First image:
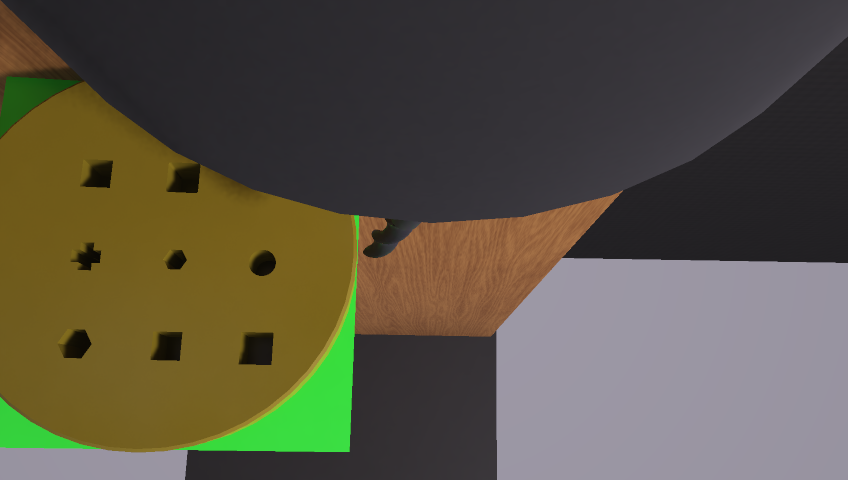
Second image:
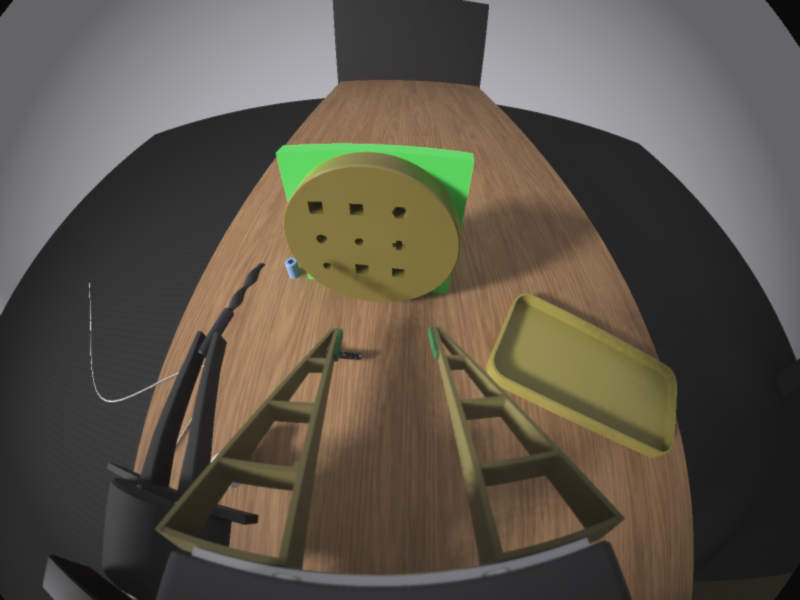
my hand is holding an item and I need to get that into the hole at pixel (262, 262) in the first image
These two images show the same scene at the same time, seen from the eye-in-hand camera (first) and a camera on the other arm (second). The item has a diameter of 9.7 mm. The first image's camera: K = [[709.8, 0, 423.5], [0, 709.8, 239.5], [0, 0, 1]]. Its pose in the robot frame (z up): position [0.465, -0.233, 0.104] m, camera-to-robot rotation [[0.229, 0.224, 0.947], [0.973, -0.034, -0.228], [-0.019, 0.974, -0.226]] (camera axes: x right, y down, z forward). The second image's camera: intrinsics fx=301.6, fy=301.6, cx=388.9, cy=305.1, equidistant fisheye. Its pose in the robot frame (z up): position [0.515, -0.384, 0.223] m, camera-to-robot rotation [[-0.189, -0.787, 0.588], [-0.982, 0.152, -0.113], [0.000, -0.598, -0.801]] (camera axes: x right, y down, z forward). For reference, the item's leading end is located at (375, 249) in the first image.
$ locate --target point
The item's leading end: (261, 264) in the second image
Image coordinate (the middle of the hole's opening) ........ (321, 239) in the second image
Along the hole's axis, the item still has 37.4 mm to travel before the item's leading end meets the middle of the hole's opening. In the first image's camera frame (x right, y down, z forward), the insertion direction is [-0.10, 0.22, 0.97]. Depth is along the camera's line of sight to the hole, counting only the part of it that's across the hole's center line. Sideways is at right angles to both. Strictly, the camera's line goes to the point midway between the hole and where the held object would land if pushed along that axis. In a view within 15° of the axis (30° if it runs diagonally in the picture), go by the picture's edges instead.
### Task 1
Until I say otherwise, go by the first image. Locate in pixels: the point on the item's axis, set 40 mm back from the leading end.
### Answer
(397, 224)

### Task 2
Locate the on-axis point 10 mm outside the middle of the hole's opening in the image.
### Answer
(259, 258)

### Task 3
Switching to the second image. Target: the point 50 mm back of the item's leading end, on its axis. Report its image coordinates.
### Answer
(230, 309)

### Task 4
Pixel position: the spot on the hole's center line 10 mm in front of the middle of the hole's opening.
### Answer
(318, 246)

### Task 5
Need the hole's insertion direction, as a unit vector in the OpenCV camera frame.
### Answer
[0.14, -0.79, 0.59]

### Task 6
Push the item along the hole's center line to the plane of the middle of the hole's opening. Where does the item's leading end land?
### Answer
(277, 236)

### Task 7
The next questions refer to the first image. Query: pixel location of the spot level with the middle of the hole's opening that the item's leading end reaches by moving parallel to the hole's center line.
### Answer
(372, 268)

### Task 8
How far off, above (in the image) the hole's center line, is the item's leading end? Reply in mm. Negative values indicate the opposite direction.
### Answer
-1

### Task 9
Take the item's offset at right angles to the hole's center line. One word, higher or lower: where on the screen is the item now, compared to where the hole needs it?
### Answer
lower

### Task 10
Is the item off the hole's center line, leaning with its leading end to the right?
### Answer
No

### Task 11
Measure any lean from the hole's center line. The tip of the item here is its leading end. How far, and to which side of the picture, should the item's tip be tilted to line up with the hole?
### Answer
8° to the right

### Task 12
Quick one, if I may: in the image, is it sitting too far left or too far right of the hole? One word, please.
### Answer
right

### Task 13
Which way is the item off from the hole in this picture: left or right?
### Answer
right

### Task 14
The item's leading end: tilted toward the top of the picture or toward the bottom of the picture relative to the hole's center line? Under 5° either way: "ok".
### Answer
ok
